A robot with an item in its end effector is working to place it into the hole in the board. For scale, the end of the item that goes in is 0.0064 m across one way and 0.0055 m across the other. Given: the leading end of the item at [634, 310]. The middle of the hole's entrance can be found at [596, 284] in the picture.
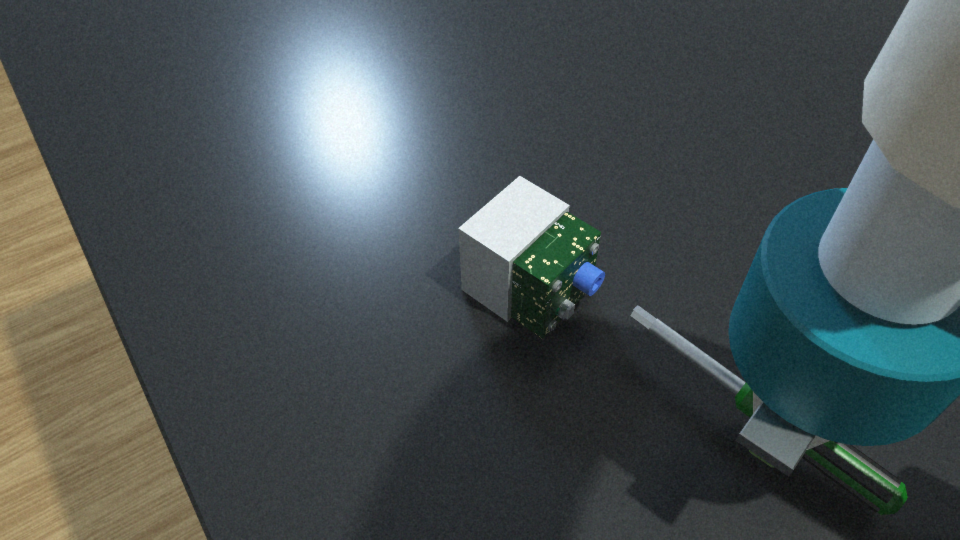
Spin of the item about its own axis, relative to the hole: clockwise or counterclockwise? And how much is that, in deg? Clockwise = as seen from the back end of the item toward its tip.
Unclear from this view: probably between 22 degrees clockwise and 10 degrees counterclockwise. A closer look or another angle would help.
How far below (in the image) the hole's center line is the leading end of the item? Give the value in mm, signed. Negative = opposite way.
+1
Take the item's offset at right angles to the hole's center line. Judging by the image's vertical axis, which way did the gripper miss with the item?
Down
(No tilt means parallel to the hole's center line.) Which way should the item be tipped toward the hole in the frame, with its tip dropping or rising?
dropping
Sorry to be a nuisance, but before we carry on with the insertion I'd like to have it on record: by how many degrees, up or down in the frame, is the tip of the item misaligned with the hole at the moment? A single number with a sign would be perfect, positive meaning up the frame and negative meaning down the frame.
+4°
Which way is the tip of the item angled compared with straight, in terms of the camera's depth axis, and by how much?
Toward the camera, 3°
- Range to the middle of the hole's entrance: 33.3 cm
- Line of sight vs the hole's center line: 74 degrees
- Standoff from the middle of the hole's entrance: 20 mm
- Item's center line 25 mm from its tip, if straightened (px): [684, 342]
